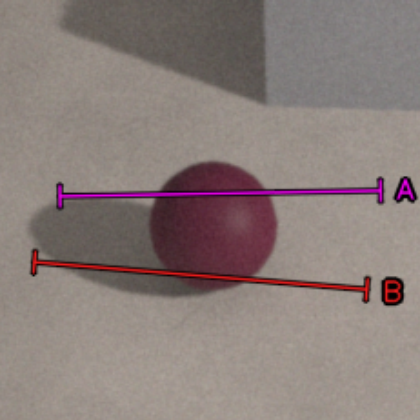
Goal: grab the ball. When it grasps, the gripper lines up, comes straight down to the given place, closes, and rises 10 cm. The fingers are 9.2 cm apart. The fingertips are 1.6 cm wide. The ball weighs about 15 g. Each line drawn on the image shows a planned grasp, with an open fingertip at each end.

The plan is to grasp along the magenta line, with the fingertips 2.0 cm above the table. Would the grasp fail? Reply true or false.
false
